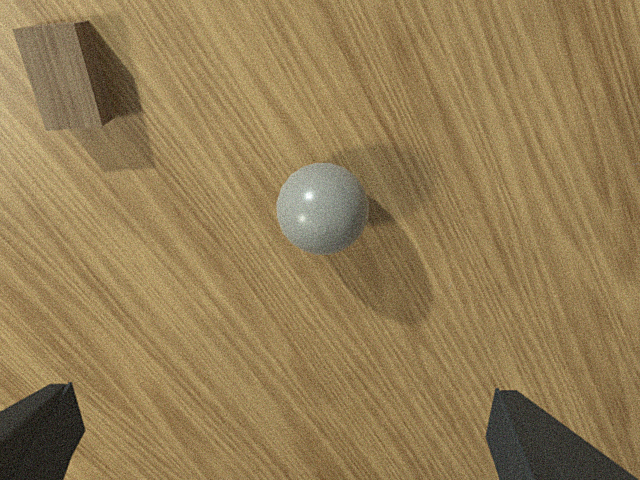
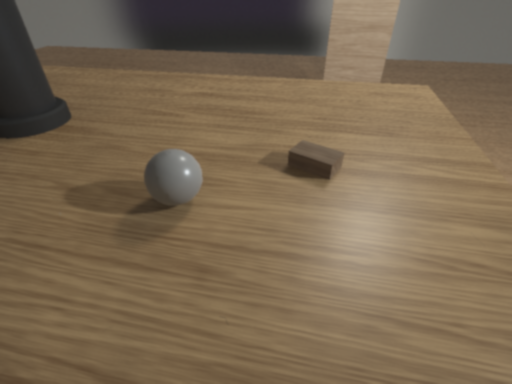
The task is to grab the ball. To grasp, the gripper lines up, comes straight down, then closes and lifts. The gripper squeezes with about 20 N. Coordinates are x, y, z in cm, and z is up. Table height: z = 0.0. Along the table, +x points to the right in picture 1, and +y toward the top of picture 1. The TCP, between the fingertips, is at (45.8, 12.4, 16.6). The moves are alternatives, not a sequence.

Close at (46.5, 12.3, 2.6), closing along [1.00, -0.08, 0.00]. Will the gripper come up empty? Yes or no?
No

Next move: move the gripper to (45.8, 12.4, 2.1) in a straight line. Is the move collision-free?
Yes.

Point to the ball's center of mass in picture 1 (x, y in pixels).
(322, 209)

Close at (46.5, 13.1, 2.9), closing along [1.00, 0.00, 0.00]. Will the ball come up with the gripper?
No.

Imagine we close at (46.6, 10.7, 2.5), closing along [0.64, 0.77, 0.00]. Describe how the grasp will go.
It's held firmly, and lifts cleanly.

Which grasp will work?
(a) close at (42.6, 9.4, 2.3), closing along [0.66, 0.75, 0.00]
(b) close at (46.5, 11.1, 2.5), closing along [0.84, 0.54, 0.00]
(b)

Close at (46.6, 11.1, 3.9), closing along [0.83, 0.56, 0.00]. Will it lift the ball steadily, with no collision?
No

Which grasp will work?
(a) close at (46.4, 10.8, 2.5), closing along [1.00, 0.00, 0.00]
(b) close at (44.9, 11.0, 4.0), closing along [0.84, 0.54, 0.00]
(a)

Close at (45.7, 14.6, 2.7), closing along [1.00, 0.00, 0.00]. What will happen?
The fingers miss it, and close on air.

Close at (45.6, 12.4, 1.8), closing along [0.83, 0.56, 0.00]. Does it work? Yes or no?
Yes
